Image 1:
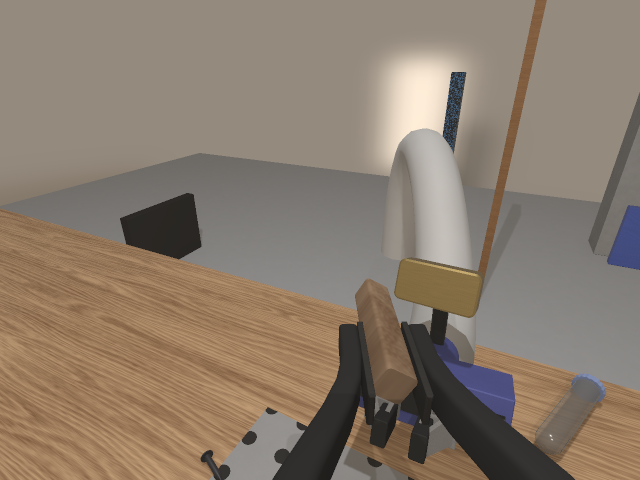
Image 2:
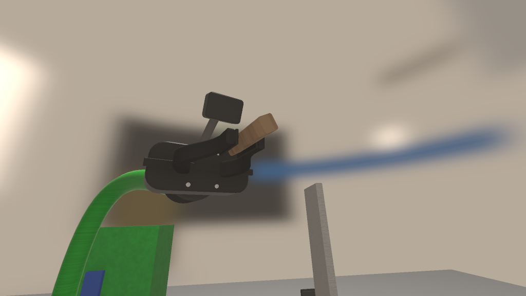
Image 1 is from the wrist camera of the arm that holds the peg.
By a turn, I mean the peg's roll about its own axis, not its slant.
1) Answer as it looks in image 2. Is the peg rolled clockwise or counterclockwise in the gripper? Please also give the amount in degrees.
counterclockwise, 30°
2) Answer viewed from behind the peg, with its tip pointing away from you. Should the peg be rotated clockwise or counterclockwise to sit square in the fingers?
counterclockwise
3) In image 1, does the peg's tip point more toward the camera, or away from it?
away
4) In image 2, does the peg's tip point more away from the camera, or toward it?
toward
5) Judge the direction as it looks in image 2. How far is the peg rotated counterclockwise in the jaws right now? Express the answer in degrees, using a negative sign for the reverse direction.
30
